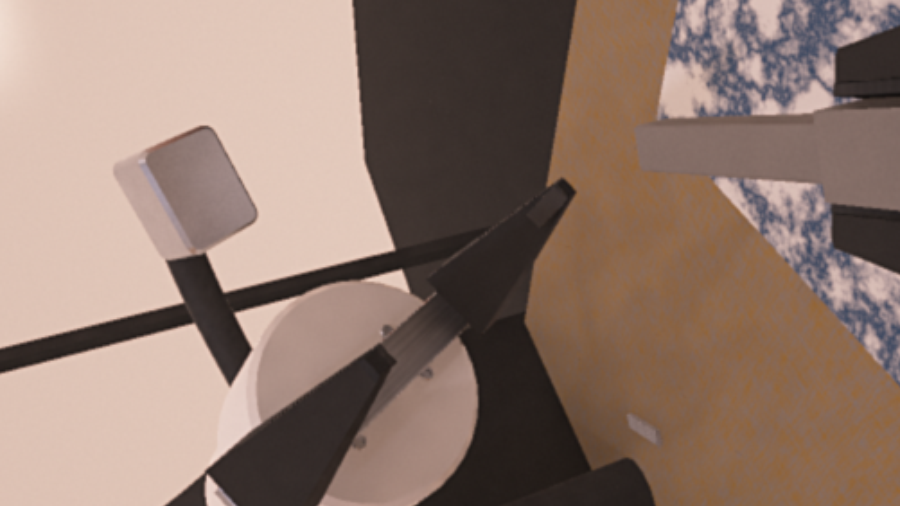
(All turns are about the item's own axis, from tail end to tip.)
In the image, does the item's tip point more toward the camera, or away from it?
away

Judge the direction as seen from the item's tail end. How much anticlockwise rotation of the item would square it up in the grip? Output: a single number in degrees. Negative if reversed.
-12

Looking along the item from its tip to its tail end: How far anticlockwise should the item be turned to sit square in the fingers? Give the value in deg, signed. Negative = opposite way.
12
